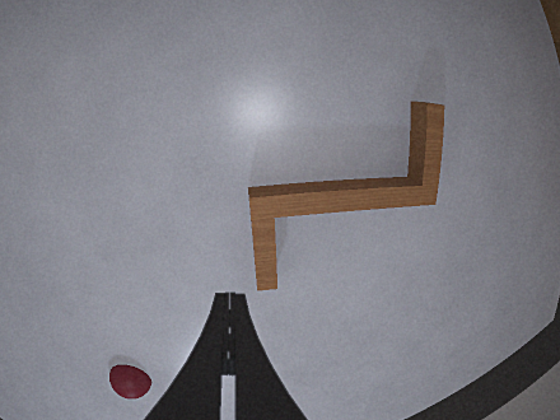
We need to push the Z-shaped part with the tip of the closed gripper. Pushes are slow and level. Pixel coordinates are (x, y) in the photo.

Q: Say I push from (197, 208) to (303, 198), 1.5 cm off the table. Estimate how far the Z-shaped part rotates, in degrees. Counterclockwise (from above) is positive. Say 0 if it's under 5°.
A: 0
